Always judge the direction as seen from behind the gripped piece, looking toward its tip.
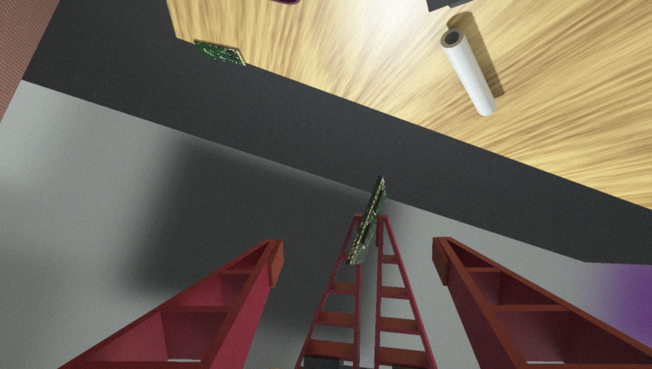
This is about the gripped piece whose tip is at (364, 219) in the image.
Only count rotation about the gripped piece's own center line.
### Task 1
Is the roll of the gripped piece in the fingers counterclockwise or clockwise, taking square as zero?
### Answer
Counterclockwise
